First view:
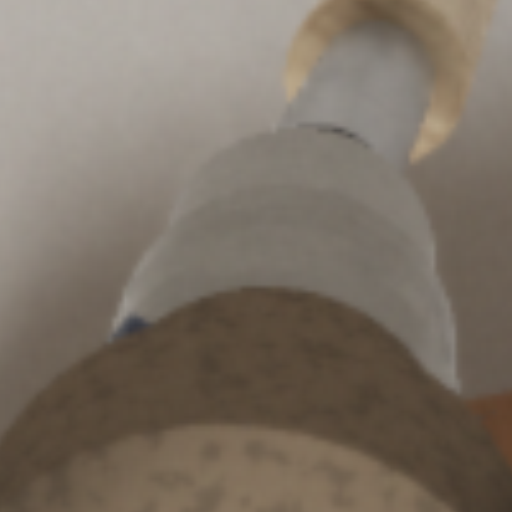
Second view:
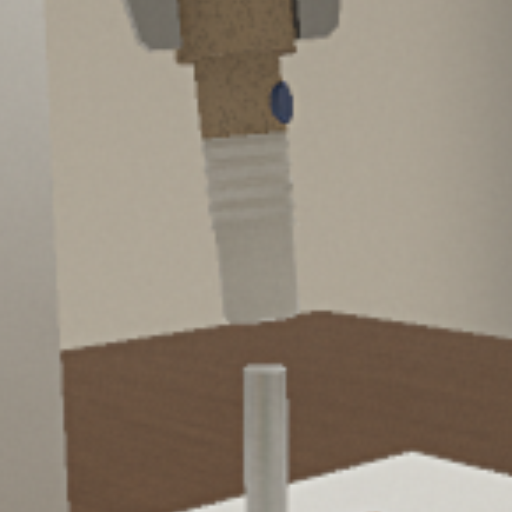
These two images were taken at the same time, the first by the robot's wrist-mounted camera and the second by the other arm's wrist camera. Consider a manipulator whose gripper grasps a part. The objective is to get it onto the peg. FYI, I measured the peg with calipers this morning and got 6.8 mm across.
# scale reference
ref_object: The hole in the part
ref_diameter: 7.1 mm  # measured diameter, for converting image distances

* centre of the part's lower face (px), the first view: [299, 258]
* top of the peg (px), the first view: [317, 196]
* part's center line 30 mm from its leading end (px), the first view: [265, 484]
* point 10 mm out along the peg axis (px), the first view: [294, 242]
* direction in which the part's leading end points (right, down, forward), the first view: [0.00, -0.21, 0.98]
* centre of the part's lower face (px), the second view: [262, 317]
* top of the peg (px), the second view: [264, 368]
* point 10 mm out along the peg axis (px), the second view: [263, 304]
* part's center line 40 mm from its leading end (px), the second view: [236, 58]
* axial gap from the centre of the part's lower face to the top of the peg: 7.9 mm
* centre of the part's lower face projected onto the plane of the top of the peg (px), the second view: [263, 367]
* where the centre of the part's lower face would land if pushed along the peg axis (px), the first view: [317, 221]
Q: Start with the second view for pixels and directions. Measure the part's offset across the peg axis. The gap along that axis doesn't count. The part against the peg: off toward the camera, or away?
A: away
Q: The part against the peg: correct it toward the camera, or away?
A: toward the camera
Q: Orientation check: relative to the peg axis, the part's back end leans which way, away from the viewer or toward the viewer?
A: away
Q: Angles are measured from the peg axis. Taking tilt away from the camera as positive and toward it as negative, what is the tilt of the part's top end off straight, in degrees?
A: +2°
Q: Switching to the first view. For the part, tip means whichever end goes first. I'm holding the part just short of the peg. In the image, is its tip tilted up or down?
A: Up
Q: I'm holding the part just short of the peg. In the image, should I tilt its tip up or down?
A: Down
